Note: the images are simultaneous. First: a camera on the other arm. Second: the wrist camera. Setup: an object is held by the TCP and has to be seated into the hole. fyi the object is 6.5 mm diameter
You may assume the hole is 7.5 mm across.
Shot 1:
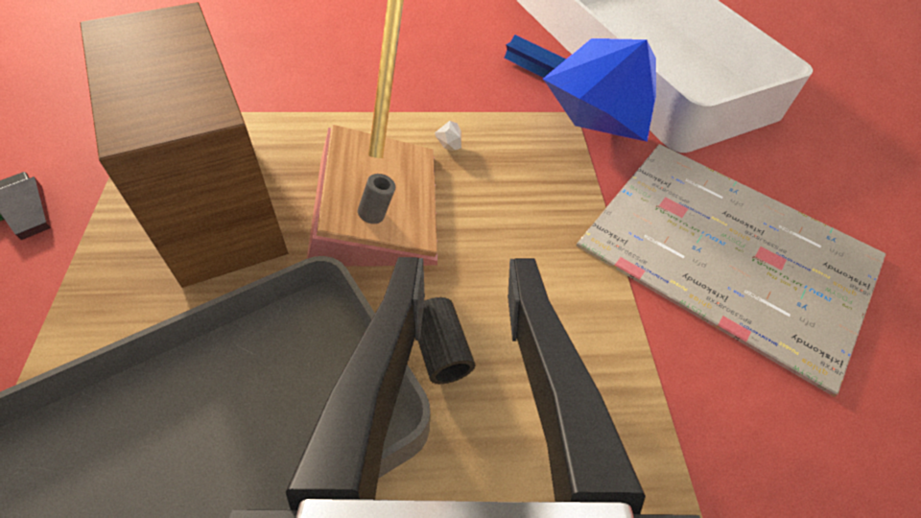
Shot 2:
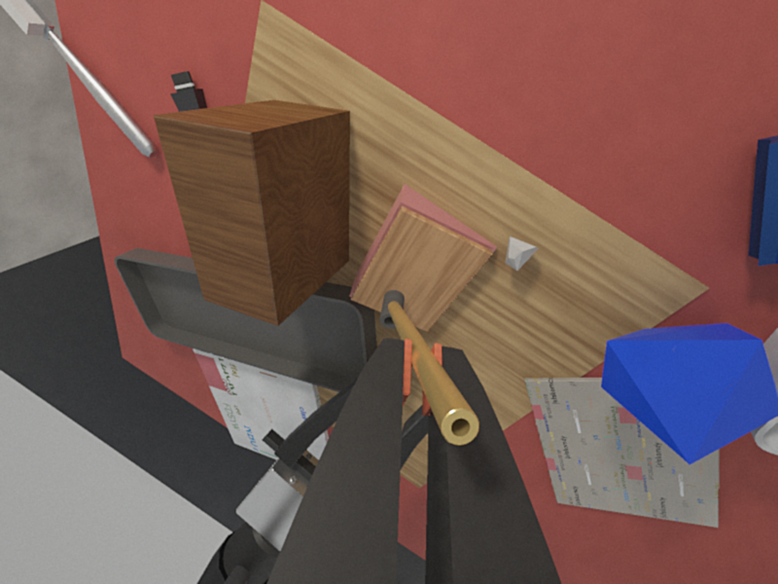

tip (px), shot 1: [375, 156]
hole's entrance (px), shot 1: [381, 183]
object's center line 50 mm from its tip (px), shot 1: [391, 36]
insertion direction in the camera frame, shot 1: [-0.35, 0.57, 0.74]
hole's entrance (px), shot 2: [390, 321]
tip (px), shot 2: [393, 307]
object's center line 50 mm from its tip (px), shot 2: [404, 326]
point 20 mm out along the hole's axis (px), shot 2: [386, 348]
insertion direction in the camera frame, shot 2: [0.11, -0.65, 0.75]
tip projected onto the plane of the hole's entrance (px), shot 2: [394, 304]
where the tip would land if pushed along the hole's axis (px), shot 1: [374, 160]

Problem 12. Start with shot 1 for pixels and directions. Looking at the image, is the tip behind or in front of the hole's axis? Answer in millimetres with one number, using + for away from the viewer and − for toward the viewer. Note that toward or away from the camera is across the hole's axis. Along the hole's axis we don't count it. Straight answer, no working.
+12.0

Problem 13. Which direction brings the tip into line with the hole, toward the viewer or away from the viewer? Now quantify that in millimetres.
toward, 12.0 mm

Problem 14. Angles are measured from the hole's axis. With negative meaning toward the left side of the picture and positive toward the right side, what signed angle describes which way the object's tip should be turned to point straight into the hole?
-11.5°

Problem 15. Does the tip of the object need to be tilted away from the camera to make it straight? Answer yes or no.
yes

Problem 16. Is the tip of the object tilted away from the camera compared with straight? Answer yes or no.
no
